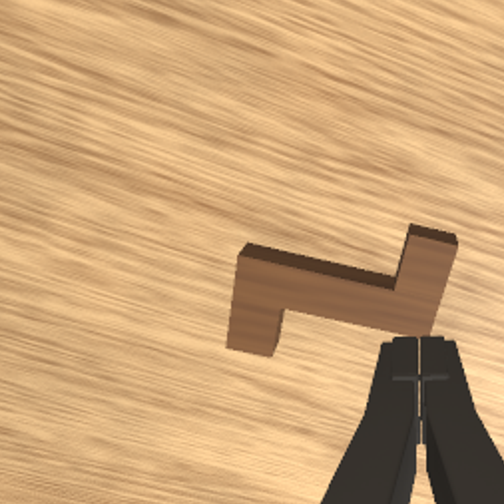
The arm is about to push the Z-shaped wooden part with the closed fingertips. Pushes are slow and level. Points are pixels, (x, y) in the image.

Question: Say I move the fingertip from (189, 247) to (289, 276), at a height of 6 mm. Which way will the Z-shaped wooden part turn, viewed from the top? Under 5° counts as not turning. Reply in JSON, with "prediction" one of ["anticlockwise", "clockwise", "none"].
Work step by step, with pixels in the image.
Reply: In the image, it goes mostly right.
The center of mass is at (339, 292).
The push's line passes through the center of mass.
Pushing right, through the center of mass, slides it with almost no turn.
Answer: {"prediction": "none"}
